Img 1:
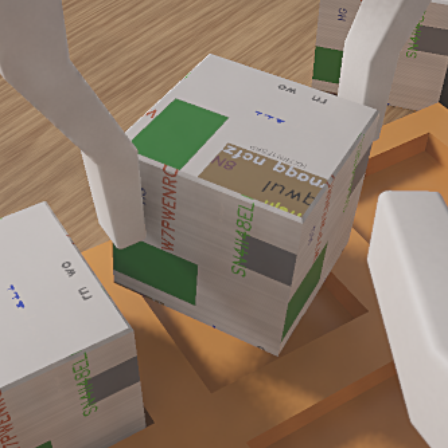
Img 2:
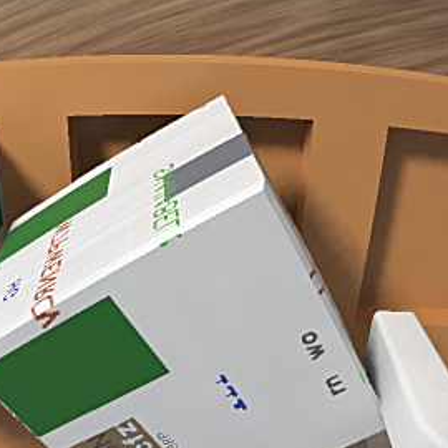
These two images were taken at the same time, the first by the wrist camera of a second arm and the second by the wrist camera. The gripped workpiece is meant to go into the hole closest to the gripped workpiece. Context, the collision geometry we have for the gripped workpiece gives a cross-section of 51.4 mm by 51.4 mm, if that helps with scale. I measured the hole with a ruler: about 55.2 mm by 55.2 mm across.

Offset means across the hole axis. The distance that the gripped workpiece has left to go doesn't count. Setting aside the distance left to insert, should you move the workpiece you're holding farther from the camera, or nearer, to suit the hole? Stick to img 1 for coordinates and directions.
Farther

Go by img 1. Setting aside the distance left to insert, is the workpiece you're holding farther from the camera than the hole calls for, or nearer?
Nearer

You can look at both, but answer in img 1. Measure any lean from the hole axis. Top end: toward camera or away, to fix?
toward

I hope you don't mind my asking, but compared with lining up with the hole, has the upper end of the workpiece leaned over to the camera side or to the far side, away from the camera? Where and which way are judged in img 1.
Far side

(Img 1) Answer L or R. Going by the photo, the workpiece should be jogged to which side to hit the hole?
R

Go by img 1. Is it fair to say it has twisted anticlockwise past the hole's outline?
Yes

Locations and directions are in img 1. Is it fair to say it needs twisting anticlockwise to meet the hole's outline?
No

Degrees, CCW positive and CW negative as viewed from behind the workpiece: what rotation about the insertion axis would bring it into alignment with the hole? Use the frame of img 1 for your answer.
-31°

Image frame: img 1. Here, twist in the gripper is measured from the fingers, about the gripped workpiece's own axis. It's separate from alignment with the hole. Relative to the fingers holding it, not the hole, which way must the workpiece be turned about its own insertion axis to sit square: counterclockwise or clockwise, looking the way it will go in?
Clockwise

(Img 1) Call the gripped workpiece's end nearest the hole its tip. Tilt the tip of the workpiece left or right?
Right

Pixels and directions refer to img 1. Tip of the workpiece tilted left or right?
Left
